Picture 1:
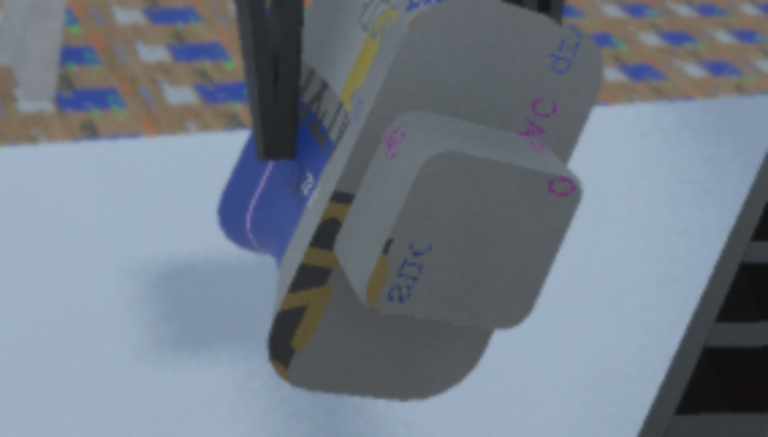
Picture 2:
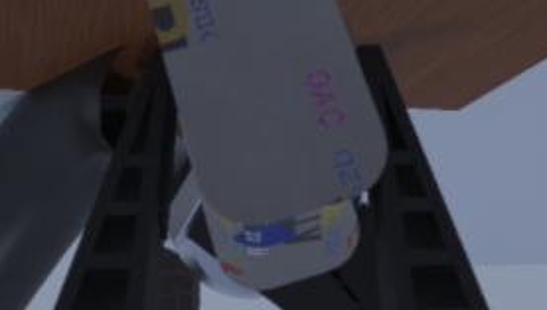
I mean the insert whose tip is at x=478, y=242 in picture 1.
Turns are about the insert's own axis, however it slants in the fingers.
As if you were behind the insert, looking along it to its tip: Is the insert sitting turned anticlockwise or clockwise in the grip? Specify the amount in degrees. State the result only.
anticlockwise, 16 degrees
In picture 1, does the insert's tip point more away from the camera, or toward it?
toward
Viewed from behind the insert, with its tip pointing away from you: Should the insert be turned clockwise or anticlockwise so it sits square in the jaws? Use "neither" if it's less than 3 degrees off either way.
clockwise
